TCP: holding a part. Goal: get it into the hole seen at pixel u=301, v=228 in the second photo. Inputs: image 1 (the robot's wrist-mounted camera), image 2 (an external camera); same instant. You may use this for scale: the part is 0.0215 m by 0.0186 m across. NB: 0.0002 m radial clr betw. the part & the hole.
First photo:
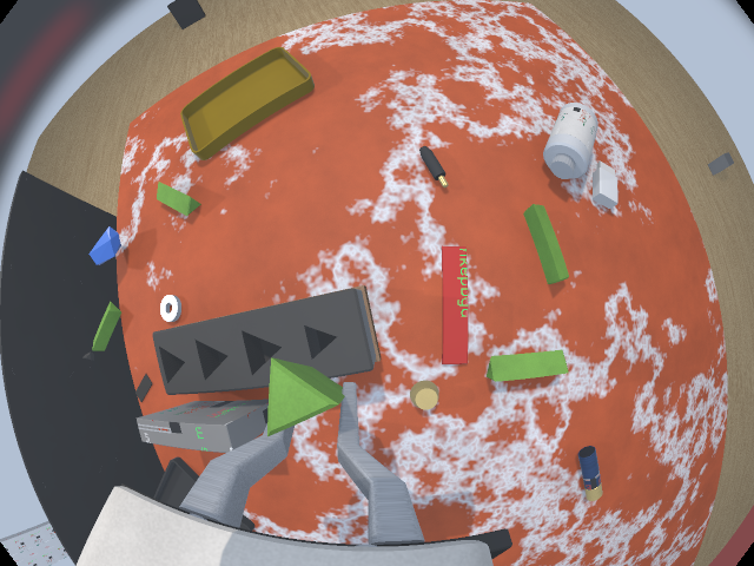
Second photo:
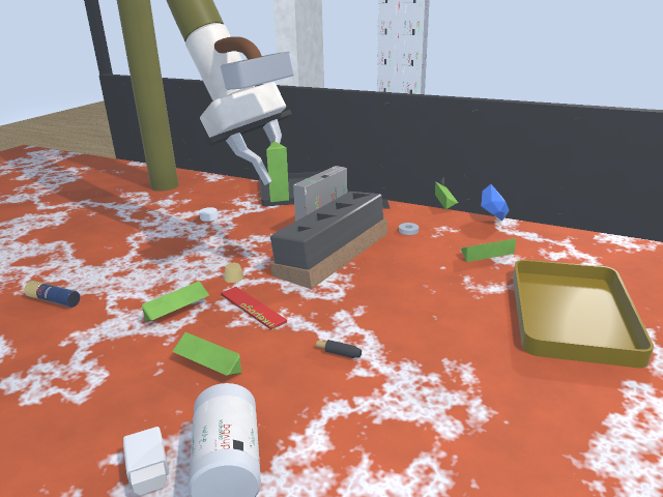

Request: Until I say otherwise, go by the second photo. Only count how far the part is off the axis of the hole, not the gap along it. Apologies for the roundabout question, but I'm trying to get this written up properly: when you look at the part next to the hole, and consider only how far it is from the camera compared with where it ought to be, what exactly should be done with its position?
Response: Move it closer to the camera
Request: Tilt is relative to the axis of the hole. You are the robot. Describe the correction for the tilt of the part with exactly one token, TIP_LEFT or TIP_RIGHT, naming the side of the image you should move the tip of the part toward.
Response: TIP_RIGHT
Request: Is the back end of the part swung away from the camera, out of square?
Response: No
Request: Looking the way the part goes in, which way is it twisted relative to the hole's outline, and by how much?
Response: Clockwise, 14°
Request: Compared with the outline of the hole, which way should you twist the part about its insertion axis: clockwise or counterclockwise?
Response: Twist it counterclockwise.
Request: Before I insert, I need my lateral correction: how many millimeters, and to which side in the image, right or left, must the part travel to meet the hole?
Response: 20.5 mm, right
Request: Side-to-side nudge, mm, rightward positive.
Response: 20.5 mm
